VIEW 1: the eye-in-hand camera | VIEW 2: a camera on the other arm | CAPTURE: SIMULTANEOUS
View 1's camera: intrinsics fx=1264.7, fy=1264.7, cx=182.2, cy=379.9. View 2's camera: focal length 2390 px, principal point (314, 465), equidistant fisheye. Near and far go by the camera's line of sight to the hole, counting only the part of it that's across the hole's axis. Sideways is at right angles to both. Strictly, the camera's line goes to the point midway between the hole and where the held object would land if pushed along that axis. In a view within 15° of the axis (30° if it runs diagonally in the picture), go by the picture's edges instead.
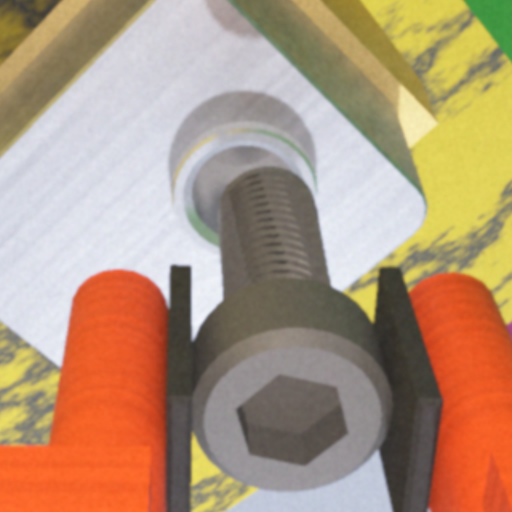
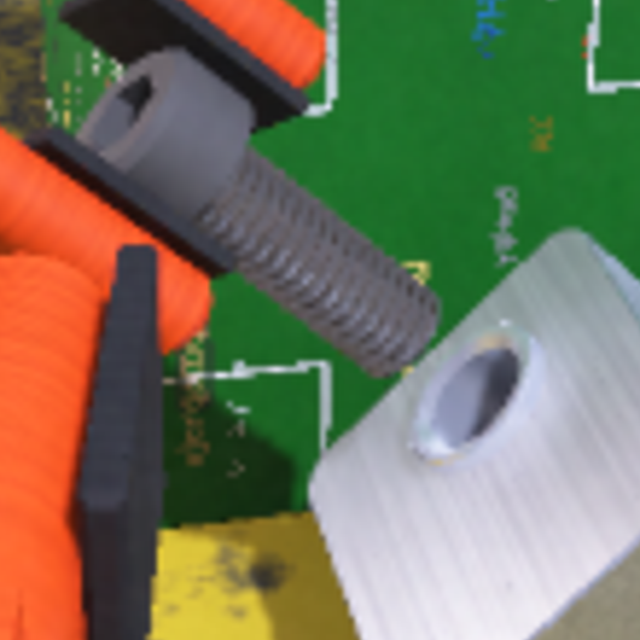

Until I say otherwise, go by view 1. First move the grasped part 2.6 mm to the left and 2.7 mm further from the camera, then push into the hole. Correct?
Yes. It's already straight, so go ahead.
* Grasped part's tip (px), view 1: (267, 209)
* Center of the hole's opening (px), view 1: (244, 197)
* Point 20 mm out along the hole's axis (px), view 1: (251, 278)
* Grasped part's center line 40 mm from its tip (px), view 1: (290, 402)
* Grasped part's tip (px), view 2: (404, 335)
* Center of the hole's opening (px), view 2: (468, 391)
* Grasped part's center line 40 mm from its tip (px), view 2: (141, 130)
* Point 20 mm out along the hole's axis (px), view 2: (346, 293)
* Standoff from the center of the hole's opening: 8.9 mm
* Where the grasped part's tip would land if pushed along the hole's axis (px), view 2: (457, 377)
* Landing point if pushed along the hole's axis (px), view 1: (263, 176)
